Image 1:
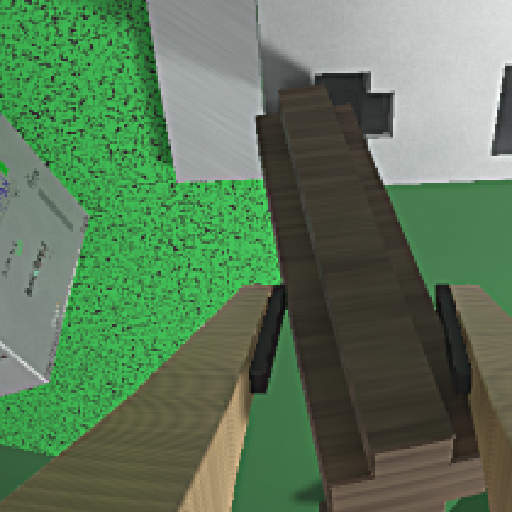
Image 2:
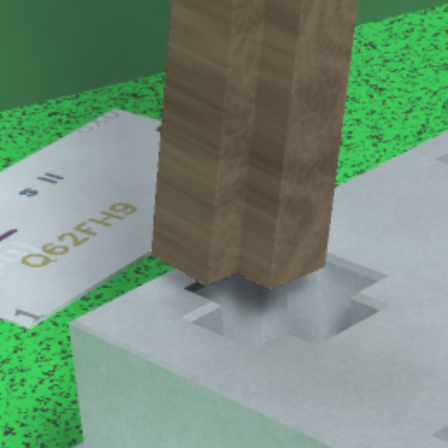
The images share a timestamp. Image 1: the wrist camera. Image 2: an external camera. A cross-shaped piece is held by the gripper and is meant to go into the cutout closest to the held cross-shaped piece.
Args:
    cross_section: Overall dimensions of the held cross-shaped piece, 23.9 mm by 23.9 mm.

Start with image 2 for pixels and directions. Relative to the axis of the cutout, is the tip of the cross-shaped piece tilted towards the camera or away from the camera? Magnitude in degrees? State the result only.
1° away

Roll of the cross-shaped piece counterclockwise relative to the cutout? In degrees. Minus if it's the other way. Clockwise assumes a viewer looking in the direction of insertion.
1

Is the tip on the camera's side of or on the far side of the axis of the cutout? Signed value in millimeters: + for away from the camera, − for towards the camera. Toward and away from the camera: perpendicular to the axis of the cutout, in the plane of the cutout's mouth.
7.2

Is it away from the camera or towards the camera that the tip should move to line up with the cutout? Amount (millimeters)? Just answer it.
7.2 mm towards

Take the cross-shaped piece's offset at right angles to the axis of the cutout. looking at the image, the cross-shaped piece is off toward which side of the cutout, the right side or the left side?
the left side

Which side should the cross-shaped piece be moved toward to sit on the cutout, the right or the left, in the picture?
right

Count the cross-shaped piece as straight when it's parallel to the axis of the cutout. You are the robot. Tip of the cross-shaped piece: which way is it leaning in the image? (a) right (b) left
b

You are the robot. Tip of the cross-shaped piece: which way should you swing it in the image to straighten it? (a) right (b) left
a
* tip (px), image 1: (303, 128)
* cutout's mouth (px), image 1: (340, 116)
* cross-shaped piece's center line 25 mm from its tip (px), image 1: (319, 183)
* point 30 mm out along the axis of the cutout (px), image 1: (348, 194)
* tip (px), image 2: (237, 249)
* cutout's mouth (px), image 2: (284, 296)
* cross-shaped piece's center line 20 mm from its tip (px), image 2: (250, 124)
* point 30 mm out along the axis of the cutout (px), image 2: (270, 105)
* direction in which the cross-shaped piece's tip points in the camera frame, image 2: [-0.02, 0.85, 0.53]
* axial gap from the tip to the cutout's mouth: 4.7 mm
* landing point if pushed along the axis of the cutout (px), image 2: (239, 277)
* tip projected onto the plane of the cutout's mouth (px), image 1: (303, 117)
